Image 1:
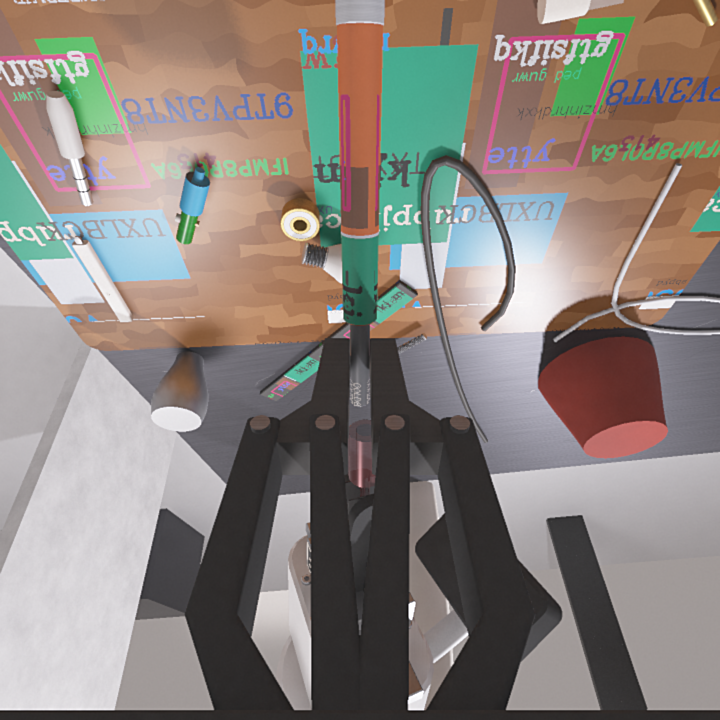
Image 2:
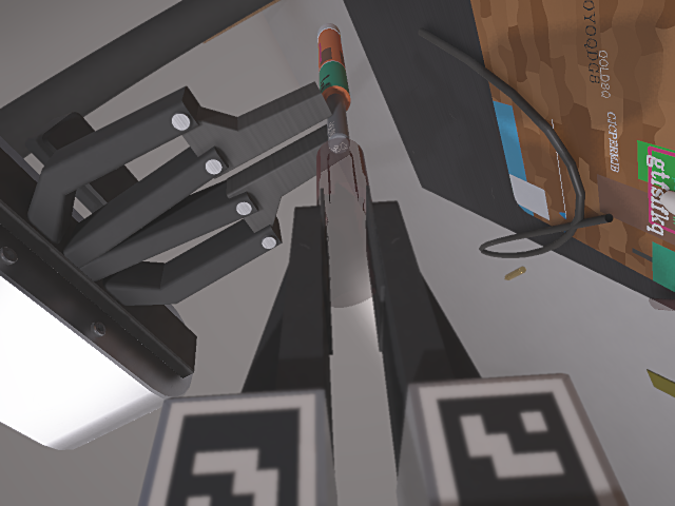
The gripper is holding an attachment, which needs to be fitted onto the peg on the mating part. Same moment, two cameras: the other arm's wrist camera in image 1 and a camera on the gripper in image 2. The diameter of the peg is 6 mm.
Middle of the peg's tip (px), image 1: (360, 401)
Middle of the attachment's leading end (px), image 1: (365, 429)
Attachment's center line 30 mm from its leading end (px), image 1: (365, 492)
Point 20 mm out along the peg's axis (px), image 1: (360, 448)
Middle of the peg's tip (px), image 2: (339, 144)
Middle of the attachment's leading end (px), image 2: (340, 159)
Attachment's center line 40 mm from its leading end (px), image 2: (350, 264)
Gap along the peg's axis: 12.2 mm
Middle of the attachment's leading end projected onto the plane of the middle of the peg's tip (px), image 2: (338, 137)
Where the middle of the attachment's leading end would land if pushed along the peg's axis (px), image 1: (365, 400)
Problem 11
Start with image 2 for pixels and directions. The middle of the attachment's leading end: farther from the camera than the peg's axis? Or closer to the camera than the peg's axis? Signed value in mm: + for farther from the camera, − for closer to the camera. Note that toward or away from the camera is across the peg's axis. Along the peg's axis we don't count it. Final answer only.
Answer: -1.9
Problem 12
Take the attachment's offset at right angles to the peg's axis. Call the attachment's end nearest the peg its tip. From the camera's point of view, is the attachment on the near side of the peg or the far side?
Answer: The near side.
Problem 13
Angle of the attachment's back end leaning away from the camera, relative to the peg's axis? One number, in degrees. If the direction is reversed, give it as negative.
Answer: 0.0
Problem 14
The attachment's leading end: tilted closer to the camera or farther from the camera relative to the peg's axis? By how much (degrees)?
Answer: 0.0°
